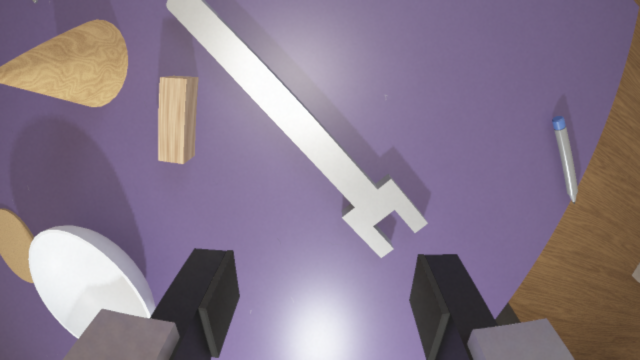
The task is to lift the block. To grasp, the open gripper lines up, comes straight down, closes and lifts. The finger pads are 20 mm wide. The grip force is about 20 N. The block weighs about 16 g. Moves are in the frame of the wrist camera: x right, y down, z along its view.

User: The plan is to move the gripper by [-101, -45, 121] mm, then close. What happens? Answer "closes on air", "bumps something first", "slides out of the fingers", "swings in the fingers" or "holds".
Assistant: holds

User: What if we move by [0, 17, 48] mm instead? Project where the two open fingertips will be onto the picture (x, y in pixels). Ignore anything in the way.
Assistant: [262, 280] and [385, 283]

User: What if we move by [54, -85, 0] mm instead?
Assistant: [390, 34] and [532, 53]

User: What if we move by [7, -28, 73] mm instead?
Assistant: [280, 187] and [390, 189]

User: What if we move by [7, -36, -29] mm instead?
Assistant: [230, 168] and [471, 173]

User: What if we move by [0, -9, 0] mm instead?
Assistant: [236, 249] and [414, 253]

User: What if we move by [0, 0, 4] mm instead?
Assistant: [240, 270] and [409, 274]

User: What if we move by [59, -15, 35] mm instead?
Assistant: [388, 220] and [507, 219]

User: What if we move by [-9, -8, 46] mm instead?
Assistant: [241, 231] and [368, 235]
